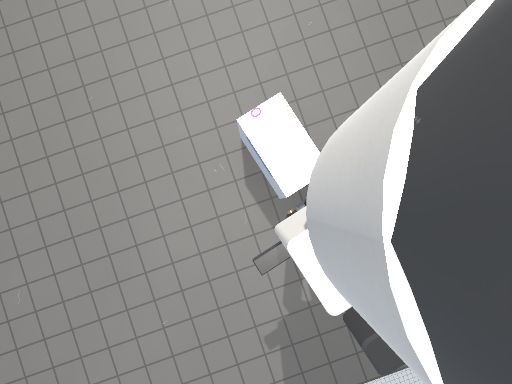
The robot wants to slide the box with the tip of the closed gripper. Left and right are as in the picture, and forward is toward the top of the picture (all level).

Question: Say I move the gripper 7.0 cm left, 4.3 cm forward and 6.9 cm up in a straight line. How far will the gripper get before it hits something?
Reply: About 1.5 cm
